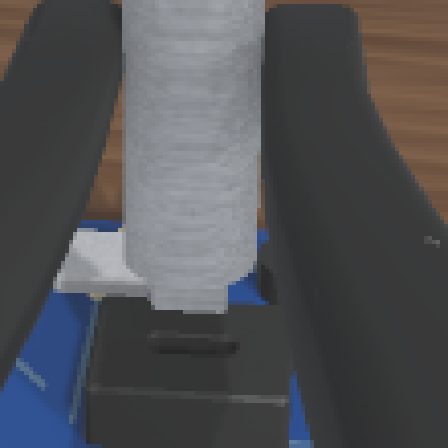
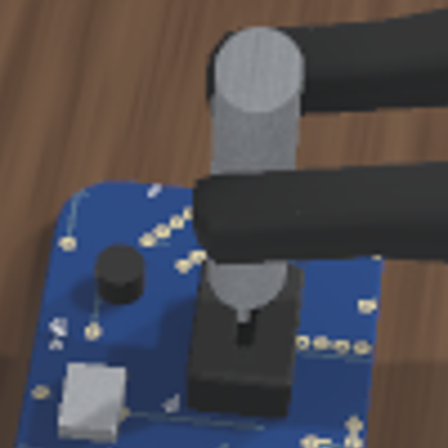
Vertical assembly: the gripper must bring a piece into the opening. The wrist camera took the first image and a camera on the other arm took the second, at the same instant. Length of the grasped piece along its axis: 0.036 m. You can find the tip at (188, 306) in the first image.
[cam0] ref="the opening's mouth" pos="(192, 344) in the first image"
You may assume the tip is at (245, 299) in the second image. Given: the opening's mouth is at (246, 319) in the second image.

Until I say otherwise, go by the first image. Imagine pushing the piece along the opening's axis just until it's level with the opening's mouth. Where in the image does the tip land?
(188, 342)
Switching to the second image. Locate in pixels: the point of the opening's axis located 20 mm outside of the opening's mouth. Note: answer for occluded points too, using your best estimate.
(252, 203)
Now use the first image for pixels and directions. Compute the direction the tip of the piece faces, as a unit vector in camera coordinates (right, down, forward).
[-0.02, 0.91, 0.40]
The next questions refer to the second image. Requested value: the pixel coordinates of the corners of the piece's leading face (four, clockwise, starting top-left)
(243, 275), (253, 276), (247, 323), (236, 322)
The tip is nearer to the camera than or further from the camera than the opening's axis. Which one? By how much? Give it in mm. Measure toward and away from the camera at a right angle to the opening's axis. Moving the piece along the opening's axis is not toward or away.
nearer, 0.4 mm
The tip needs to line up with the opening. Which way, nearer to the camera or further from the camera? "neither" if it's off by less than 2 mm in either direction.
neither
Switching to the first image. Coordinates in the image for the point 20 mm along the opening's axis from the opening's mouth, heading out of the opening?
(195, 155)
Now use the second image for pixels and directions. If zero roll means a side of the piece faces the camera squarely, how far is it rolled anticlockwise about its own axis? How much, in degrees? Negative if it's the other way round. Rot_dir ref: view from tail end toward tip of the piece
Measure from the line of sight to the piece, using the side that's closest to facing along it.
-3.4
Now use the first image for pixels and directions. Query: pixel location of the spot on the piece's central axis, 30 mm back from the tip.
(193, 7)
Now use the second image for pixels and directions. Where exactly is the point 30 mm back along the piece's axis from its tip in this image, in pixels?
(256, 114)
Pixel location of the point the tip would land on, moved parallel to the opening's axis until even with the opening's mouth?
(244, 321)
